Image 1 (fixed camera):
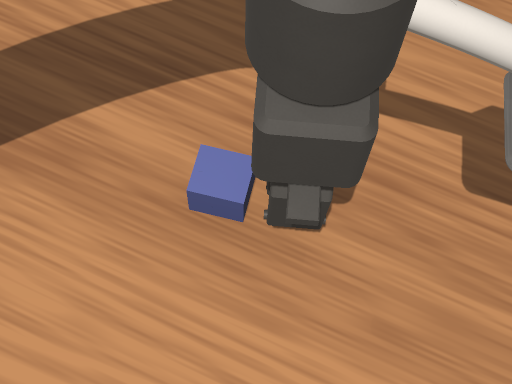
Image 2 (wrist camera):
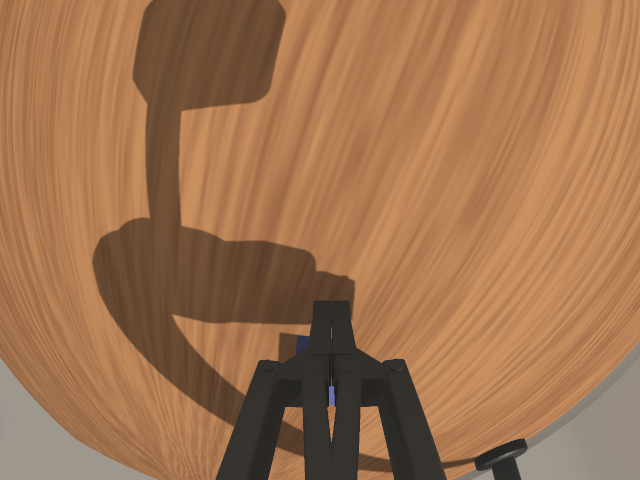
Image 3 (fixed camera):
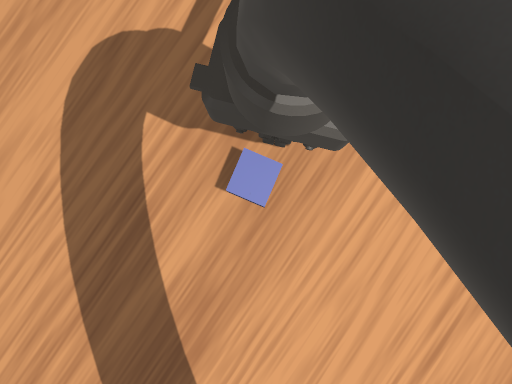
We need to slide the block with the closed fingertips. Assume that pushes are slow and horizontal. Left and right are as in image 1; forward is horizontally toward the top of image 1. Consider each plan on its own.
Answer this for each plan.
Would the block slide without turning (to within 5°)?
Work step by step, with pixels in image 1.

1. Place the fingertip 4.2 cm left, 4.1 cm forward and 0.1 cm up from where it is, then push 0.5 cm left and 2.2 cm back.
Center of mass: (222, 183)
Path: (210, 130) to (198, 168)
Looking along the push, its line passes 1.4 cm right of the center of mass.
Pushing on the right turns it counterclockwise.
Answer: No

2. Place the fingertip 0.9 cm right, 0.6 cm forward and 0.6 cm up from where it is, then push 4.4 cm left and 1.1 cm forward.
Center of mass: (222, 183)
Path: (311, 188) to (224, 167)
Looking along the push, its line passes 0.8 cm right of the center of mass.
Pushing on the right turns it counterclockwise.
Answer: No

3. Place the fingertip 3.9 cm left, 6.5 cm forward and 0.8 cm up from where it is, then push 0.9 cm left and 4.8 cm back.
Center of mass: (222, 183)
Path: (217, 86) to (198, 166)
Looking along the push, its line passes 1.3 cm right of the center of mass.
Pushing on the right turns it counterclockwise.
Answer: No
